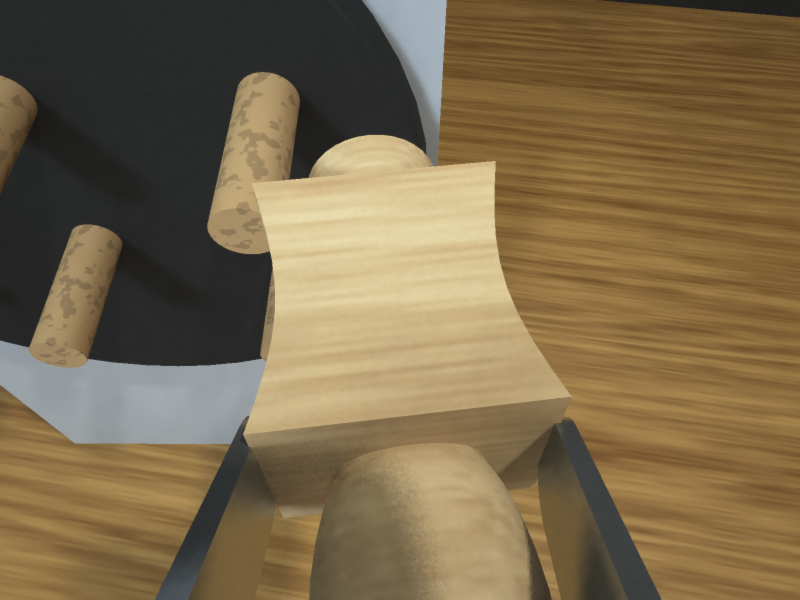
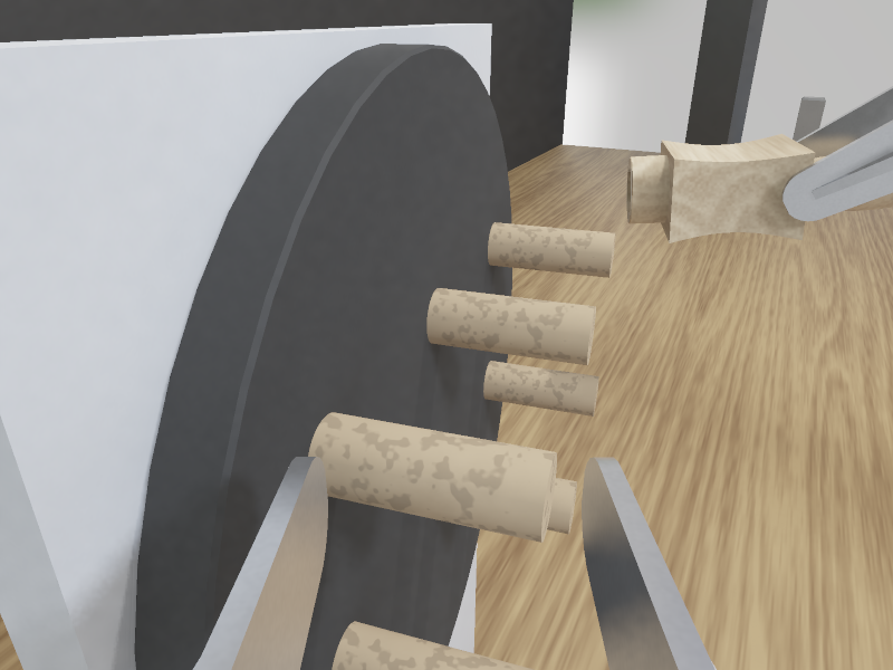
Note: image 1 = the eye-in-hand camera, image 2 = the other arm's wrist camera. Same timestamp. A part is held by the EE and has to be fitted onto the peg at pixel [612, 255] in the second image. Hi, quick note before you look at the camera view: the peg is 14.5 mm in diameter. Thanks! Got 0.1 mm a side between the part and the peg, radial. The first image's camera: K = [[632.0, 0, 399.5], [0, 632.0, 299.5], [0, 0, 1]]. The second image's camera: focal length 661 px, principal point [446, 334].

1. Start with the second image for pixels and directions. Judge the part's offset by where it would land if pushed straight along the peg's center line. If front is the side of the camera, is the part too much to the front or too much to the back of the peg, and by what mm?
Too much to the back, 21 mm.
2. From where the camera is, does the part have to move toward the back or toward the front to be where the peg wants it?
front
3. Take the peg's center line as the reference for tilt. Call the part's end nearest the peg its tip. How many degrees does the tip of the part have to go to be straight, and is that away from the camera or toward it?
5.7°, away from the camera
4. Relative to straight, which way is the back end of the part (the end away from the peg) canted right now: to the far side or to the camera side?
Far side
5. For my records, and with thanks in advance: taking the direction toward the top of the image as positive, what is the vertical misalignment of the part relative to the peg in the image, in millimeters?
+22 mm
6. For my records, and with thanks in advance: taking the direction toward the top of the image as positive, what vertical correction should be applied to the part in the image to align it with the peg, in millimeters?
-22 mm
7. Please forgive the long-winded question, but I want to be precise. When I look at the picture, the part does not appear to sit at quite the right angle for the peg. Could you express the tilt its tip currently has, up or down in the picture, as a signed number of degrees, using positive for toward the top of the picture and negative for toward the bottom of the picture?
-6.6°
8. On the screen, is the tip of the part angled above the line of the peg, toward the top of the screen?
No
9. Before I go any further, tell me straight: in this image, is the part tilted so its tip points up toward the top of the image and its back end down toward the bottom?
No
